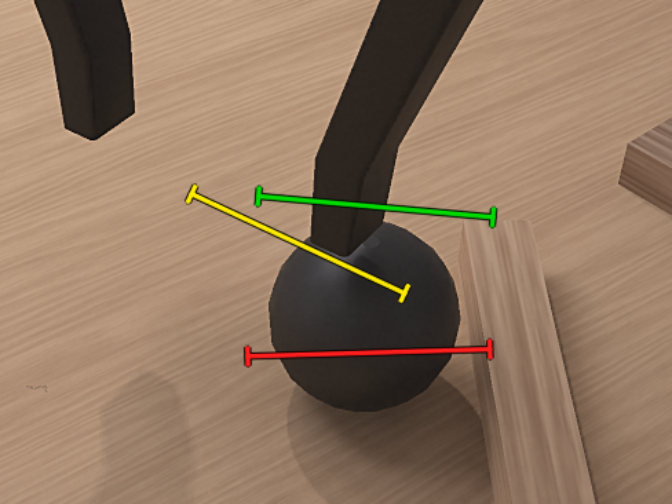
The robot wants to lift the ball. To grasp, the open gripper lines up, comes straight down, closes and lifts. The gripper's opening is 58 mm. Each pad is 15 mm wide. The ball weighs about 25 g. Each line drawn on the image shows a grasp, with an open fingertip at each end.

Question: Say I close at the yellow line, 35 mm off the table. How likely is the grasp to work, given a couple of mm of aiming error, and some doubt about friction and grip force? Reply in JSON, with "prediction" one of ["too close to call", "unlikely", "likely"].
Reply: {"prediction": "unlikely"}
